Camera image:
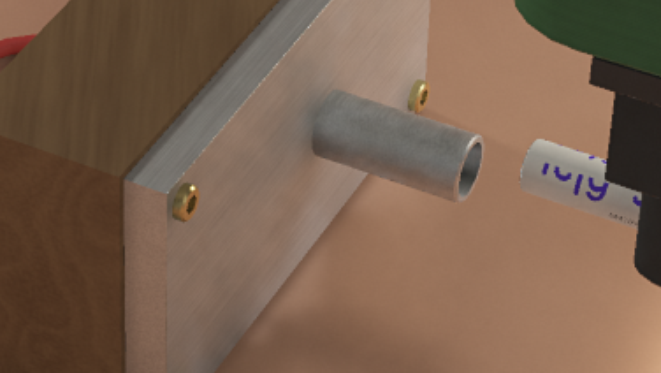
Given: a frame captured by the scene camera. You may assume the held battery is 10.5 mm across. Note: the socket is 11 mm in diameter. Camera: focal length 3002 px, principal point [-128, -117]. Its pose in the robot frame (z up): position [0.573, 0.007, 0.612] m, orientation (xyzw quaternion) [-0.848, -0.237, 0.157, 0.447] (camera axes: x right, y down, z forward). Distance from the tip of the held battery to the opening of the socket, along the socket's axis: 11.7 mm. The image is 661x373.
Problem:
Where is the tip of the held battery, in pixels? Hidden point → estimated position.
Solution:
[529, 164]

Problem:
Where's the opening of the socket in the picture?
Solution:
[470, 169]

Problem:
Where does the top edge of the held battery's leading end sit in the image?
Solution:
[538, 139]

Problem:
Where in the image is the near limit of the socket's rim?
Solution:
[462, 167]

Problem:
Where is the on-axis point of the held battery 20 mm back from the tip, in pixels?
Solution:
[630, 197]

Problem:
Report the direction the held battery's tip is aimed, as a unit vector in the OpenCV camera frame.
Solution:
[-0.83, -0.26, 0.49]

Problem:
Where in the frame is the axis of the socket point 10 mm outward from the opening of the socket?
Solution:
[519, 185]

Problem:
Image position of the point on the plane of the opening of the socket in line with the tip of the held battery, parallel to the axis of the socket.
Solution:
[472, 145]

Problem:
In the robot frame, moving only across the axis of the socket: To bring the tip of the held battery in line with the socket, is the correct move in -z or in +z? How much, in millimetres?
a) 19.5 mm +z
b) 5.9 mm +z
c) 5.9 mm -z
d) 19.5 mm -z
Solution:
c

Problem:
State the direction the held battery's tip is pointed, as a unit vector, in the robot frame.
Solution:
[-1.00, 0.02, -0.01]

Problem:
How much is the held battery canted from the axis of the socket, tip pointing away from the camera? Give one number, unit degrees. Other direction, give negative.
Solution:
1.1

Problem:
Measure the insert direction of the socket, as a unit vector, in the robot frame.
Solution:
[-1.00, 0.00, 0.00]

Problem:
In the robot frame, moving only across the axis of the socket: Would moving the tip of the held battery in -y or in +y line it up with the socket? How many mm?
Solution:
+y, 0.1 mm

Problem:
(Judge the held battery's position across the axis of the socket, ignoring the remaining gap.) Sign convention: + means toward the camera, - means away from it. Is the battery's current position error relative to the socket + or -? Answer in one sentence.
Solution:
The error is +.

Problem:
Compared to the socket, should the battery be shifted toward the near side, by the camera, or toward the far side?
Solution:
Toward the far side, 3.9 mm.

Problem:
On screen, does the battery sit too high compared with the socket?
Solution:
Yes
